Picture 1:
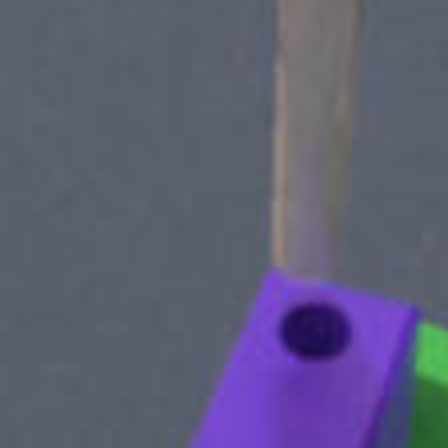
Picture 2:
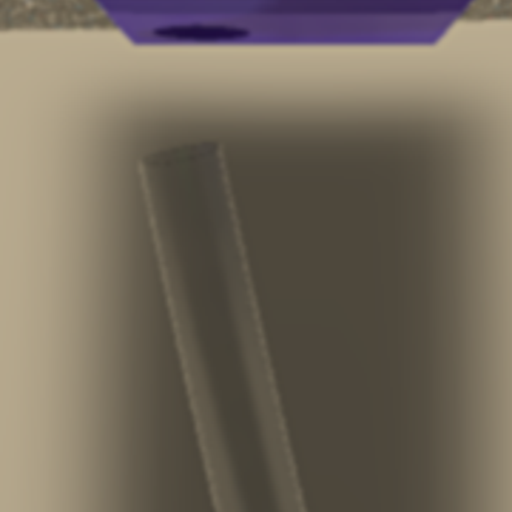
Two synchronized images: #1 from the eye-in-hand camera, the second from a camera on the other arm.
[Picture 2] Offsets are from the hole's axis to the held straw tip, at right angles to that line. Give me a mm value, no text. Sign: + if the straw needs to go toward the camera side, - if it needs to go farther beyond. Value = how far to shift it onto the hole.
2.1
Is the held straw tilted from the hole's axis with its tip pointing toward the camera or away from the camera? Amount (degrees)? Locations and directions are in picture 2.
away, 6.2 degrees
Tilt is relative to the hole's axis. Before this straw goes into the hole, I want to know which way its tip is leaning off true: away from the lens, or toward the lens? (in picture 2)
Away from the lens
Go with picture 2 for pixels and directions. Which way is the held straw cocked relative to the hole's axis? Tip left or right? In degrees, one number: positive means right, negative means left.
-12.5
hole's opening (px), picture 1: [315, 331]
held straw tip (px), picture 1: [306, 256]
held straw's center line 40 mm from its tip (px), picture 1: [318, 64]
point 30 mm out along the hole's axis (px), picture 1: [320, 154]
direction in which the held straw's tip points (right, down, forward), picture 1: [-0.07, 0.64, 0.77]
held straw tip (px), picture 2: [179, 154]
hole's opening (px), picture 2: [201, 33]
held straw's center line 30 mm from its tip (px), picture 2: [254, 485]
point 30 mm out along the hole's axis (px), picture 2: [199, 374]
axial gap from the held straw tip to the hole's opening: 10.6 mm
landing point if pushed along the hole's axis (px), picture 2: [181, 36]
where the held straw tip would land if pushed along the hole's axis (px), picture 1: [304, 314]
